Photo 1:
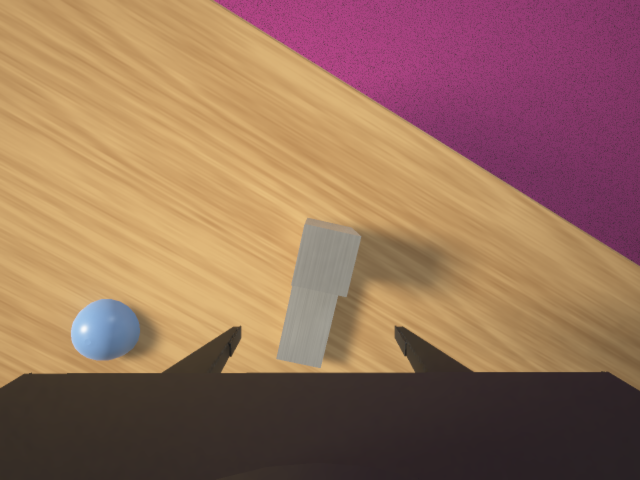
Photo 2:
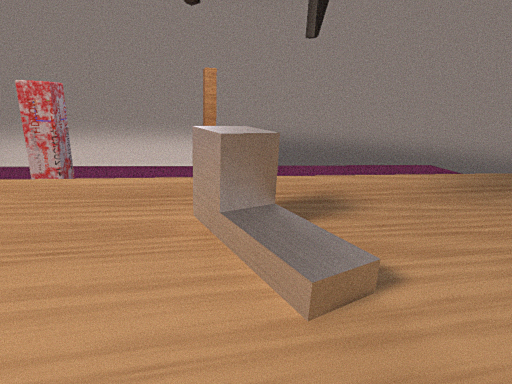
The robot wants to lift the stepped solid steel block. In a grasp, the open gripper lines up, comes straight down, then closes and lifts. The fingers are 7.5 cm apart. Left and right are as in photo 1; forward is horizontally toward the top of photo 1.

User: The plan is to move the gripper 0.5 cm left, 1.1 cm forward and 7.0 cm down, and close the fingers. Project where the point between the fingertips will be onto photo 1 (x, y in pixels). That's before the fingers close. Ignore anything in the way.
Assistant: (310, 274)

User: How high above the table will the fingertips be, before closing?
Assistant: 4.1 cm

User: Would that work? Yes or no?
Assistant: Yes

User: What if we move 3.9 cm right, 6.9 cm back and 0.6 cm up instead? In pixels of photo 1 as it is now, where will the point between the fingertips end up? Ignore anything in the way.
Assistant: (394, 466)

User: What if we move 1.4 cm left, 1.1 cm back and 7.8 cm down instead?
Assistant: (298, 300)

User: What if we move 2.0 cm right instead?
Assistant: (359, 331)

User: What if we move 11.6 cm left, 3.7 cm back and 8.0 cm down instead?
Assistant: (163, 334)

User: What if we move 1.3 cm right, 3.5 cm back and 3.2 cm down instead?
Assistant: (339, 364)

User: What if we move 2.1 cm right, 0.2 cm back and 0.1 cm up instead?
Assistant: (361, 335)

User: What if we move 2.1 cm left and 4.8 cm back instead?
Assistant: (277, 420)
